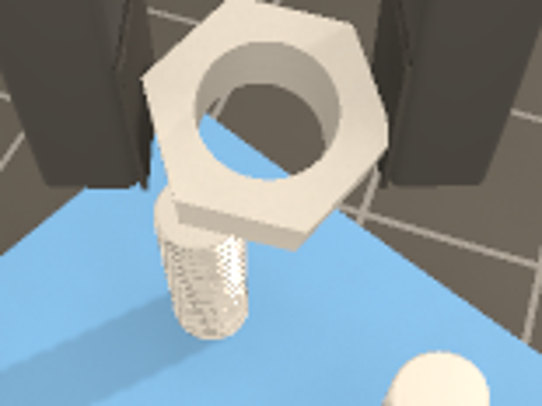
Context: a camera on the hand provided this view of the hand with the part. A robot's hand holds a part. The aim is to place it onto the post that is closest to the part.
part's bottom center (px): x=261, y=143
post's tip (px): x=198, y=208
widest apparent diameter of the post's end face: 85 px
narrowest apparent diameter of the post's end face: 72 px
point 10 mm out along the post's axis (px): x=194, y=174
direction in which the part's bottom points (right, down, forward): [-0.05, 0.36, 0.93]
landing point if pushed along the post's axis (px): x=261, y=258
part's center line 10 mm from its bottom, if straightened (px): x=260, y=92
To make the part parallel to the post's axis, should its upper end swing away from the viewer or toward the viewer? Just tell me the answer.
away
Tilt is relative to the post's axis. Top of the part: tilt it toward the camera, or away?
Away
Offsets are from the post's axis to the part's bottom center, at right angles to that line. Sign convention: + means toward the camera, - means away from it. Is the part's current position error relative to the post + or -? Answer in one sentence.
The error is +.
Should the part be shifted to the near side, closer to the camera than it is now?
No
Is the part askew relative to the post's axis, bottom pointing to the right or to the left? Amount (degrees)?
left, 1.6°
